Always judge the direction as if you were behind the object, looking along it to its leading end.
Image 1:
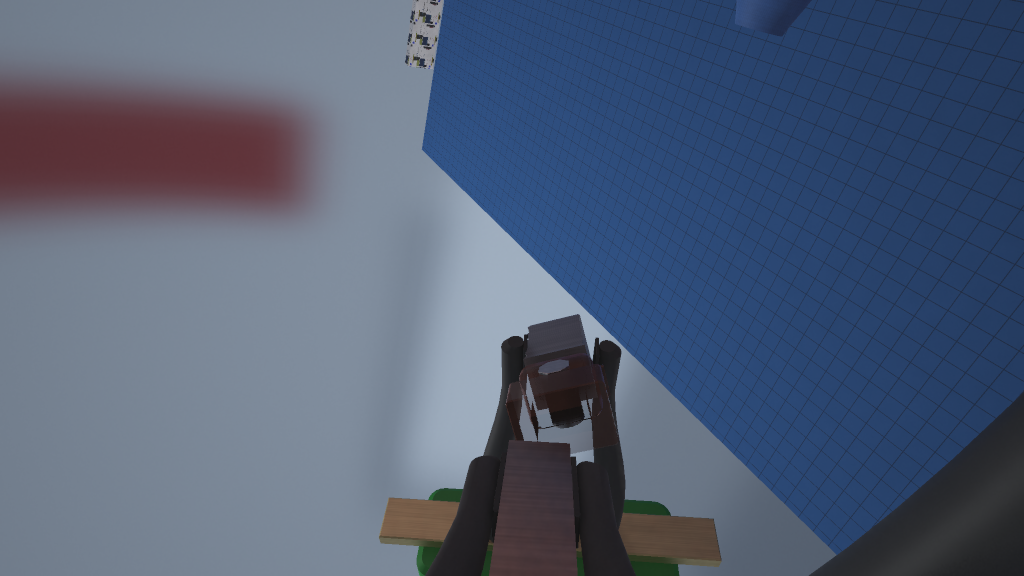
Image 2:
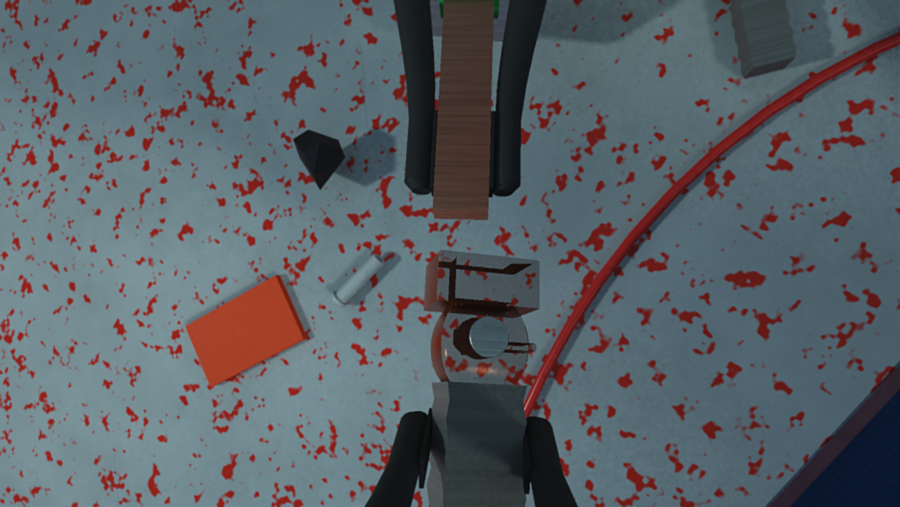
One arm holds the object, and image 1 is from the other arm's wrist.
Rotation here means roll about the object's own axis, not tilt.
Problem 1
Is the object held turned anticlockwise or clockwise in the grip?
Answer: clockwise
